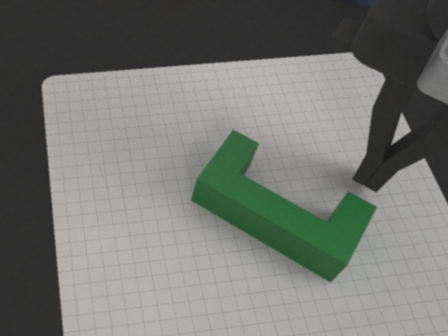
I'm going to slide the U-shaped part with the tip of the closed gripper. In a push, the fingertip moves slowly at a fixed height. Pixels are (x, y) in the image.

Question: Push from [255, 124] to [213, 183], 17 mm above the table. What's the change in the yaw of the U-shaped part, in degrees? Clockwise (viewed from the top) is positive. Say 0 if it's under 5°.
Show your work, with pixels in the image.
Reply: In the image, it goes mostly down.
The center of mass is at [276, 209].
The push's line passes left of the center of mass.
Pushing down, left of the center of mass, turns it counterclockwise.
Answer: -35
